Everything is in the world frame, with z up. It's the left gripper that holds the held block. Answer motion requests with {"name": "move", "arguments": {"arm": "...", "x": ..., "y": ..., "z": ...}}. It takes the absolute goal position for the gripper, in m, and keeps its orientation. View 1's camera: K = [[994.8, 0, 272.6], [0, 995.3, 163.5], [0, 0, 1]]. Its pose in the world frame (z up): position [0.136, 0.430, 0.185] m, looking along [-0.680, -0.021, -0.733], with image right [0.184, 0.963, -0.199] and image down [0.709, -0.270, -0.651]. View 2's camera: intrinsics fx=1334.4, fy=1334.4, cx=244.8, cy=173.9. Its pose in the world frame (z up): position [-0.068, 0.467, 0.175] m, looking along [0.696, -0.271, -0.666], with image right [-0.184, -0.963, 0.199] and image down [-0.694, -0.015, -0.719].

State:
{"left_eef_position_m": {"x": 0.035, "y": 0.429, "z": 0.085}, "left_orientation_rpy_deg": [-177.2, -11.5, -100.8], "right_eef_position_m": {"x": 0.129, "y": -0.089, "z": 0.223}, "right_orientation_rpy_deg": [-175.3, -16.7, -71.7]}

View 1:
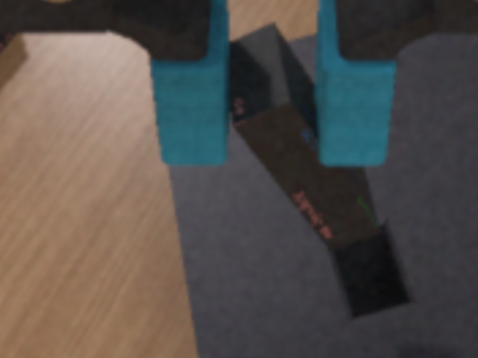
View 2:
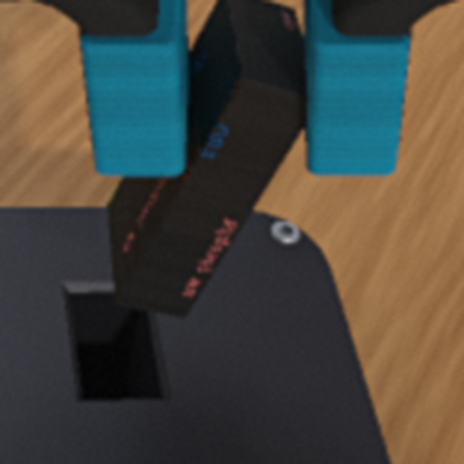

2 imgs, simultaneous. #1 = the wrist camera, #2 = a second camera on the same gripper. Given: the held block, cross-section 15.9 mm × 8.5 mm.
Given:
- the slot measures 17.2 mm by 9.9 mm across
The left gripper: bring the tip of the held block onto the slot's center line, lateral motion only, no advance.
{"name": "move", "arguments": {"arm": "left", "x": 0.037, "y": 0.430, "z": 0.085}}
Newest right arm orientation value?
[-175.3, -16.7, -71.7]
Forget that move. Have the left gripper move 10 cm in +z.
{"name": "move", "arguments": {"arm": "left", "x": 0.035, "y": 0.429, "z": 0.185}}
